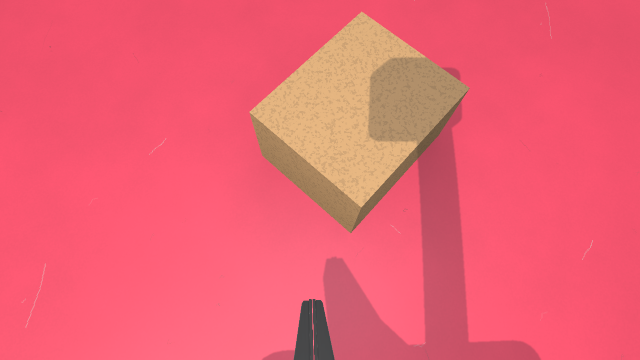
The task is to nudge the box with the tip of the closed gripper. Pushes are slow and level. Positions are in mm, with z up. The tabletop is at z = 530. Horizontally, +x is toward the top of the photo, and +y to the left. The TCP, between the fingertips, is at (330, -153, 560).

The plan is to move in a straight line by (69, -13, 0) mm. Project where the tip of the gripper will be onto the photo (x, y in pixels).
(349, 112)

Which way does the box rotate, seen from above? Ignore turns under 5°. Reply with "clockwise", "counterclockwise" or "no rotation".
no rotation

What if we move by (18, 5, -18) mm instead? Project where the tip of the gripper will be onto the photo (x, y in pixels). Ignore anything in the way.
(298, 257)

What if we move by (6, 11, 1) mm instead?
(278, 285)

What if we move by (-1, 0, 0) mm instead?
(312, 309)
